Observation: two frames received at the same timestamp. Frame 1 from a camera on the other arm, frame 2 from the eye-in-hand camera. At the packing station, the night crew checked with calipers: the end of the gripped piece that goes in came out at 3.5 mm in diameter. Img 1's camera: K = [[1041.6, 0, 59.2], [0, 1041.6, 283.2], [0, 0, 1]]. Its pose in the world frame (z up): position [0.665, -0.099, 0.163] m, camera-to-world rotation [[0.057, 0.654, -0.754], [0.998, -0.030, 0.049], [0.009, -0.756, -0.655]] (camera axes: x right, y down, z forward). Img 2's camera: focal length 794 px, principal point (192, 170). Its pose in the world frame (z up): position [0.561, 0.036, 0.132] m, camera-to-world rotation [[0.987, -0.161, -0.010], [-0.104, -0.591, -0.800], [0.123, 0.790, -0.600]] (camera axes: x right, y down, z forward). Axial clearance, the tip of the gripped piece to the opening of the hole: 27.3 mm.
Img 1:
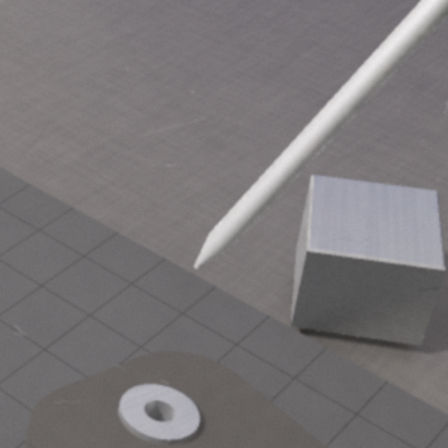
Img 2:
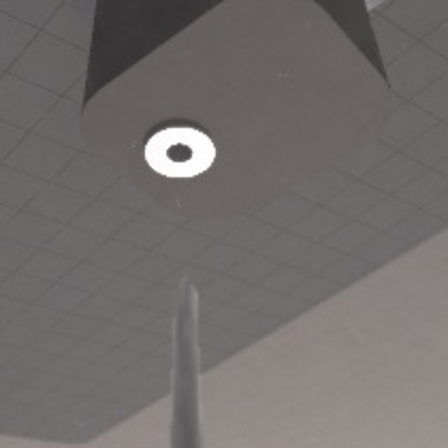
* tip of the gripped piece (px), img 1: (195, 267)
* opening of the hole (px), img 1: (159, 411)
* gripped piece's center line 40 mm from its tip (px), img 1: (404, 41)
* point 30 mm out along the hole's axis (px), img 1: (203, 249)
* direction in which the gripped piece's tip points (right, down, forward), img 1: [-0.56, 0.67, 0.49]
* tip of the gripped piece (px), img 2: (185, 277)
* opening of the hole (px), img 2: (179, 153)
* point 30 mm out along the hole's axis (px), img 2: (179, 289)
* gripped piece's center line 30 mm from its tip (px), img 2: (186, 393)
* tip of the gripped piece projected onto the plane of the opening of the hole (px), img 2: (184, 155)
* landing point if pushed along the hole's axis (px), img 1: (156, 414)

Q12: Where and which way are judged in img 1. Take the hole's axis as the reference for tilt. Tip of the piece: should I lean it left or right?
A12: Right.

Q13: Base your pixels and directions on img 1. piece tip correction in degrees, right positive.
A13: 25

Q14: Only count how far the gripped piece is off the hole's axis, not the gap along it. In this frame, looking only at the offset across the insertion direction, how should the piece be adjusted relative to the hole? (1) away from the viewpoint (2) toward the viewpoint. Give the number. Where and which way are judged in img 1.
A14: 1

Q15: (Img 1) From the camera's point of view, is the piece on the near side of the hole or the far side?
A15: The near side.
